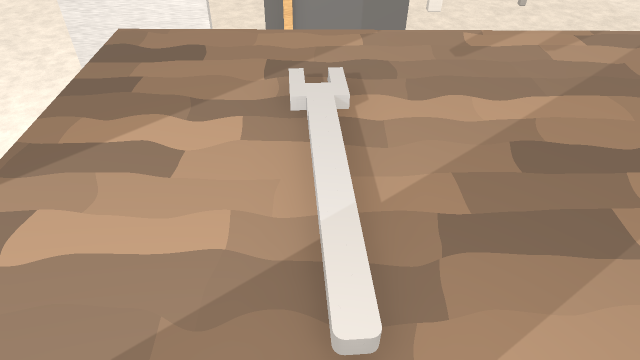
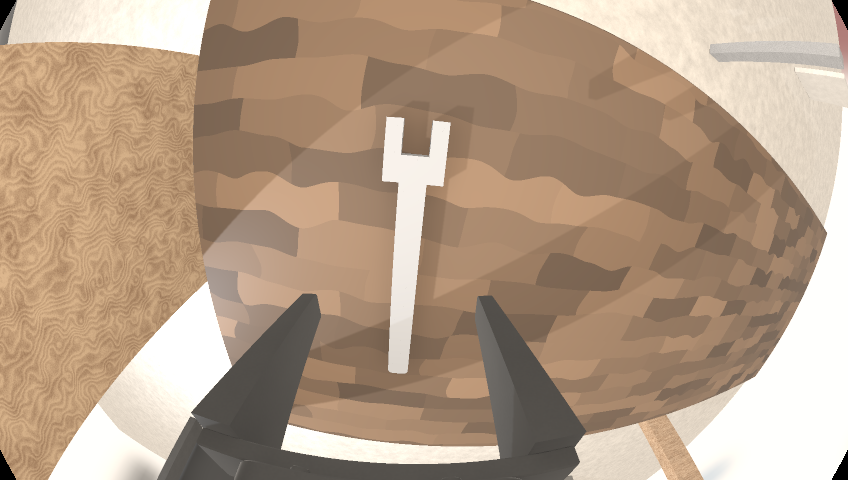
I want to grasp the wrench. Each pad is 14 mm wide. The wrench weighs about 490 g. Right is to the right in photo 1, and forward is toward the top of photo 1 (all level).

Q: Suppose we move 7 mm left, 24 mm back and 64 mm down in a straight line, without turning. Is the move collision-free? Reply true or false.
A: true
